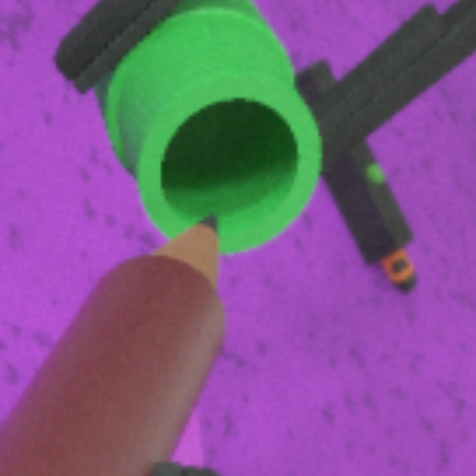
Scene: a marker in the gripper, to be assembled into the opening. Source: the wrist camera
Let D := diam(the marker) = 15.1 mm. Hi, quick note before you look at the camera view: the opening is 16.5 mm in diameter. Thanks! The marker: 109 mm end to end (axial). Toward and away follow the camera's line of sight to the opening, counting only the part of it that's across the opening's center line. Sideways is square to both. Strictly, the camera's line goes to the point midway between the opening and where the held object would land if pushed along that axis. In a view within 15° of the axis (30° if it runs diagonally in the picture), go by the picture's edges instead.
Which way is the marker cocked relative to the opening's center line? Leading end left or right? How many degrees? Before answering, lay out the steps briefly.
Leading end at (212, 220)
50 mm back along its center line: (122, 381)
If it were straight, that would be at (292, 408)
The difference has a component of 141.9 px left
At about 10.62 px/mm, that's 141.9 / 10.62 = 13.4 mm
Its rear end leans asin(13.4 / 50) = 16° that way, so its leading end points right
So: Right, 16°
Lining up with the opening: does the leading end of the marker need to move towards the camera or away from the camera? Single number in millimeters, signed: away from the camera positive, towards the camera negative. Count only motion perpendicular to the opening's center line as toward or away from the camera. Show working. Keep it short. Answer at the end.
Leading end at (212, 220), opening at (229, 167)
Gap along the axis ≈ 2.5 mm
Pushed straight in, it lands at (209, 212)
Its miss has a component of 30.8 px away from the camera
Scale that way ≈ 7.72 px/mm
Offset = 30.8 / 7.72 = 4.0 mm
So: -4.0
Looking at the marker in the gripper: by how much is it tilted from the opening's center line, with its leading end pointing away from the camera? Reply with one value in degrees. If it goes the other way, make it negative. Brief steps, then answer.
Leading end at (212, 220)
50 mm back along its center line: (122, 381)
If it were straight, that would be at (292, 408)
The difference has a component of 84.3 px towards the camera
At about 9.06 px/mm, that's 84.3 / 9.06 = 9.3 mm
Its rear end leans asin(9.3 / 50) = 11° that way, so its leading end points away from the camera
So: 11
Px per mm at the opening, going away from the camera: 7.8
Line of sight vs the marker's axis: 20°
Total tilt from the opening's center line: 19°
